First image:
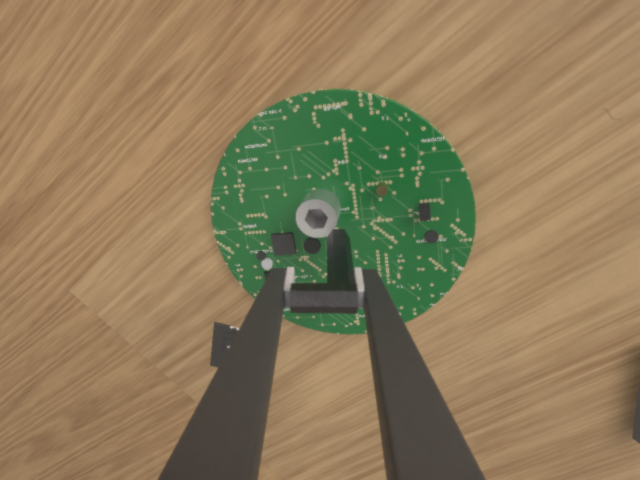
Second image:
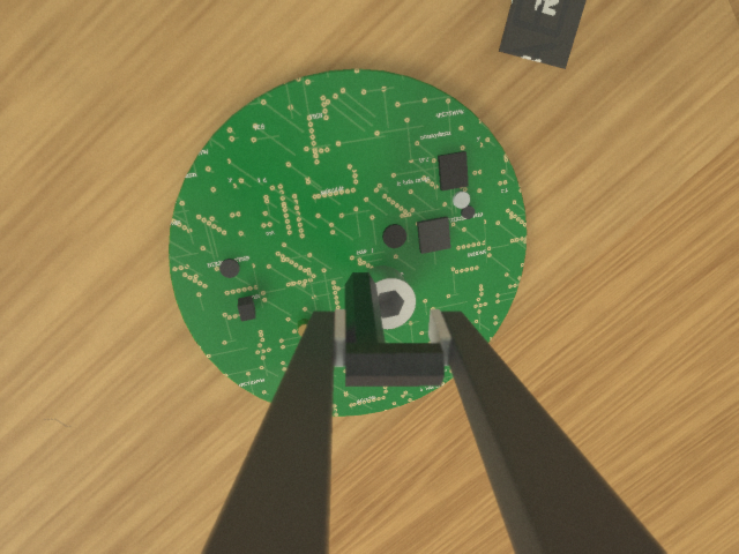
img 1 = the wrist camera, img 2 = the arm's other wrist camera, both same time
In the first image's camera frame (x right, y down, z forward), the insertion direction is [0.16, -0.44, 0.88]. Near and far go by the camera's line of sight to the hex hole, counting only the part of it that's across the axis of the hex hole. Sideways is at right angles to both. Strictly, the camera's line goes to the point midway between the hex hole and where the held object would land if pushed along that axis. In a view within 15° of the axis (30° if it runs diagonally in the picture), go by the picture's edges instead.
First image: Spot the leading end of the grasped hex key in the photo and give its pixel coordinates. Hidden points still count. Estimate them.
[338, 237]

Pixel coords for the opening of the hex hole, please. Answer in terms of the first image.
[316, 218]

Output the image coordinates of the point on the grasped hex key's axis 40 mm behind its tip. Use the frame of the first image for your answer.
[341, 290]

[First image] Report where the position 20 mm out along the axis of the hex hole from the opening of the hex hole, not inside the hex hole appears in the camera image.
[306, 241]

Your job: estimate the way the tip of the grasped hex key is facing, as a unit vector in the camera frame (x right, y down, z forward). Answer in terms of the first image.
[0.01, -0.42, 0.91]

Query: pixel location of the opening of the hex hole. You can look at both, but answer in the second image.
[389, 304]

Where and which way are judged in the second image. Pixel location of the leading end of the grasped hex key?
[360, 284]

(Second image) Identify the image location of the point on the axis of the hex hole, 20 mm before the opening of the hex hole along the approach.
[406, 333]

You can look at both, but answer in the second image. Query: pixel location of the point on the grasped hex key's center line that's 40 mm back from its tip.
[366, 353]

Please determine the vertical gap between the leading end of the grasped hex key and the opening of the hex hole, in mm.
1 mm

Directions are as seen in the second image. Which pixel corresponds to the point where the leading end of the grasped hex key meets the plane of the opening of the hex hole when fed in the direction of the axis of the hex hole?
[359, 283]

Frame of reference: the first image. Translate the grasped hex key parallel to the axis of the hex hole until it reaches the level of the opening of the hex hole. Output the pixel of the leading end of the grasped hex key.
[338, 236]

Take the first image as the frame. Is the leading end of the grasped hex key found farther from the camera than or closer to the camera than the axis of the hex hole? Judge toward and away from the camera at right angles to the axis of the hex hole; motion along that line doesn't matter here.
Farther

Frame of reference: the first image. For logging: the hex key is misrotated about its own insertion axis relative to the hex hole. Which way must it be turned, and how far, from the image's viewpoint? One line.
counterclockwise 8.9 degrees

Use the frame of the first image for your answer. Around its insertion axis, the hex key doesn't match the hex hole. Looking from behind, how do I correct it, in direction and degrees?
Counter-clockwise by 8.9°

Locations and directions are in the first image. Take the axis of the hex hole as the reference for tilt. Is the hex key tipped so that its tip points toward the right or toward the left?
Its tip points toward the left.

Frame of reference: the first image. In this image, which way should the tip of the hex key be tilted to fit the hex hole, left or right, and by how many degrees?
Right, 7.6 degrees

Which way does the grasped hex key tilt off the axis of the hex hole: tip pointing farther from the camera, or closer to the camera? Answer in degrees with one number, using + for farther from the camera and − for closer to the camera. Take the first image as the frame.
4.0

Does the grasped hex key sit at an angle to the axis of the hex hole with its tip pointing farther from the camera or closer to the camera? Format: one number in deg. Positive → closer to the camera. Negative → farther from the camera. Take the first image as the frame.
-4.0

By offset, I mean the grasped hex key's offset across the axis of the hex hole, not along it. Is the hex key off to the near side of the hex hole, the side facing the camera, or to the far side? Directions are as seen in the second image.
near

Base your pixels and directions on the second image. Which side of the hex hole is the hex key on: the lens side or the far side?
the lens side
